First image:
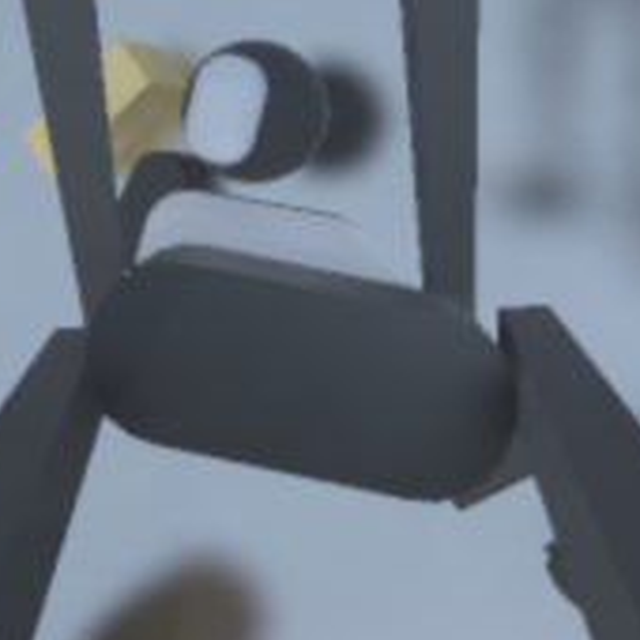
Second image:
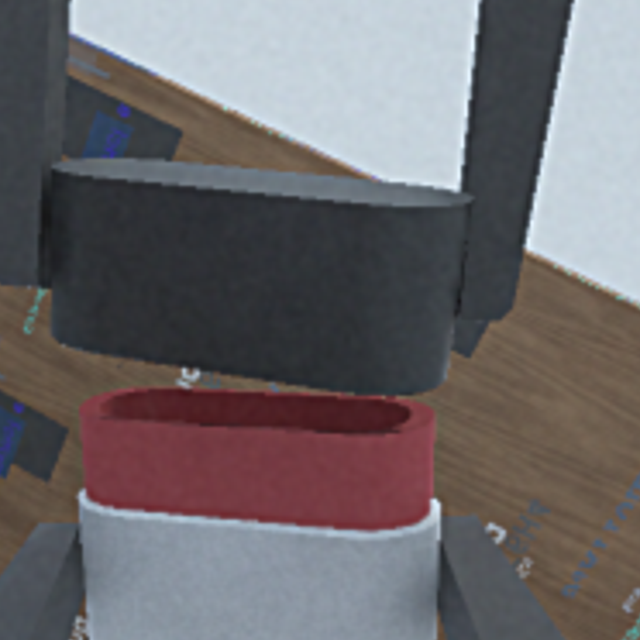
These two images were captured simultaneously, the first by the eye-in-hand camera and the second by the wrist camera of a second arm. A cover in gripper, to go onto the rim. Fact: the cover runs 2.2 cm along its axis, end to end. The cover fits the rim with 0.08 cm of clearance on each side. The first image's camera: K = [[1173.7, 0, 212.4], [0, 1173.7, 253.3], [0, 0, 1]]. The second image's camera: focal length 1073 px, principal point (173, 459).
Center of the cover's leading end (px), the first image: (300, 347)
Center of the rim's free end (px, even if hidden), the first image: (290, 351)
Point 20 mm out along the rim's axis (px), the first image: (303, 389)
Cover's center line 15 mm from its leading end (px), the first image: (299, 370)
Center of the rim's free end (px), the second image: (250, 408)
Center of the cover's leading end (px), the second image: (241, 351)
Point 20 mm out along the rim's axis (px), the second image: (247, 261)
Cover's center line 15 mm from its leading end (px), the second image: (250, 237)
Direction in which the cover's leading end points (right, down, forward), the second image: [-0.05, 0.93, 0.36]
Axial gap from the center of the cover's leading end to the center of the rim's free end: 9 mm
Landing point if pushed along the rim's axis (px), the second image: (243, 413)
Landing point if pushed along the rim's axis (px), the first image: (295, 333)

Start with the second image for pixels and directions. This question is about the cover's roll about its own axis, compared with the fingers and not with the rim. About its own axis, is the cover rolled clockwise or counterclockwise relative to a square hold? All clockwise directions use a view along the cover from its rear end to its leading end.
Clockwise

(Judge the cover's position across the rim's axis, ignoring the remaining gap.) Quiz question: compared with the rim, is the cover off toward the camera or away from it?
Toward it

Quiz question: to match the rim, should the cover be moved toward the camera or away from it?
Away from it

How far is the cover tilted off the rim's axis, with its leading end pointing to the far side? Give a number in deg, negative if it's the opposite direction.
4

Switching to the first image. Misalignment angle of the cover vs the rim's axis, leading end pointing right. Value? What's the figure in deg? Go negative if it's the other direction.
6

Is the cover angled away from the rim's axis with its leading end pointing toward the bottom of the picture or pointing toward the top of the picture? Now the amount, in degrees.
3° down

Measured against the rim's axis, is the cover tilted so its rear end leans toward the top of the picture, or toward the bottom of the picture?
Up
